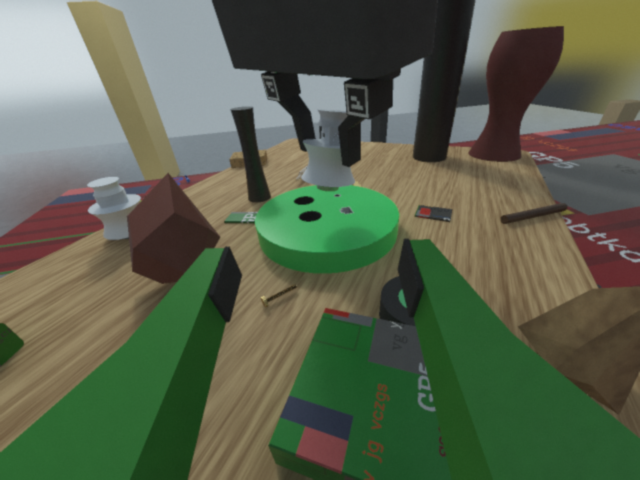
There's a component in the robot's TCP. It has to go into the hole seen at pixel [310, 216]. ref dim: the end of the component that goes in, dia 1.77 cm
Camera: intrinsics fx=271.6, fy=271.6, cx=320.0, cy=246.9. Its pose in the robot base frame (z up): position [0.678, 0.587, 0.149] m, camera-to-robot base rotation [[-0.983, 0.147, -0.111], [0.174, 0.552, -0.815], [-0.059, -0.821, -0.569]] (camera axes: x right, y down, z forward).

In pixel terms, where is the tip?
(327, 188)

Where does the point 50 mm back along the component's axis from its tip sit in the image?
(333, 118)

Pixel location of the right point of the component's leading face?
(338, 188)

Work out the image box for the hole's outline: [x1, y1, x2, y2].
[299, 211, 320, 221]

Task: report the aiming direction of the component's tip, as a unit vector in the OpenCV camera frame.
[-0.07, 0.87, 0.49]

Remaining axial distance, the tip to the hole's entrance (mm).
28.1 mm

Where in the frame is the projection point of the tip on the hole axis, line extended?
(307, 185)

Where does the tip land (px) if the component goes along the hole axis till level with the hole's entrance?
(329, 219)

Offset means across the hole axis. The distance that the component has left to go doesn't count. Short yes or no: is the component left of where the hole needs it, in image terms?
No

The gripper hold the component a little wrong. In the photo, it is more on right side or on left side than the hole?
Right side

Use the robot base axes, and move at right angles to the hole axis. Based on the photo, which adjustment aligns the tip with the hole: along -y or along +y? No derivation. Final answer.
-y

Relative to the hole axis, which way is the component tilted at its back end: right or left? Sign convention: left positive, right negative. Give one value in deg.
-8

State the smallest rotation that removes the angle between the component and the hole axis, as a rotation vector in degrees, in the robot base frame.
[-4, 8, 0]

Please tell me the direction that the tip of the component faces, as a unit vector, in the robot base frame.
[0.14, 0.07, -0.99]

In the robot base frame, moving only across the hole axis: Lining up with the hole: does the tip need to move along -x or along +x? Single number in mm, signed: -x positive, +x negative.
-14.5

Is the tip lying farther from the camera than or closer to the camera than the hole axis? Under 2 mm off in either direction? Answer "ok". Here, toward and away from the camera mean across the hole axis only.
Closer
